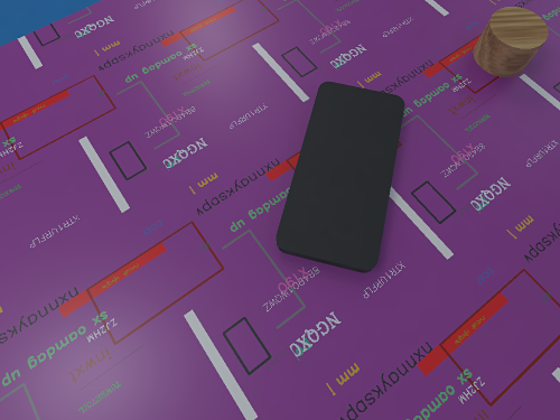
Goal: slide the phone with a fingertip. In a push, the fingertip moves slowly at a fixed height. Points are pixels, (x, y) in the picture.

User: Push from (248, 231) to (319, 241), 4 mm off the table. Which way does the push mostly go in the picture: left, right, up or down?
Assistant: right

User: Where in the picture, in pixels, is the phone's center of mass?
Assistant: (344, 168)

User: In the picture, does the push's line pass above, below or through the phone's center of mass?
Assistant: Below it

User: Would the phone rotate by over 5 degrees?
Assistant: Yes.
